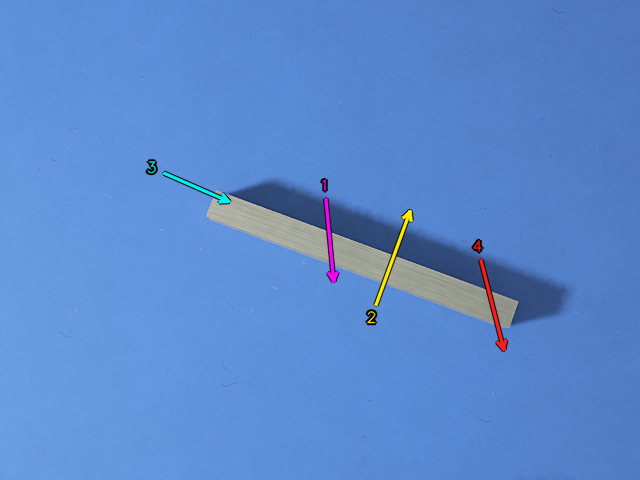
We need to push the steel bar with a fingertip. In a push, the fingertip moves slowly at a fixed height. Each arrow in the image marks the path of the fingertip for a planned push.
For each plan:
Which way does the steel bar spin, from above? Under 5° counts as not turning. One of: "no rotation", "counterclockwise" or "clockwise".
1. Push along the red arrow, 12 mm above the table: clockwise
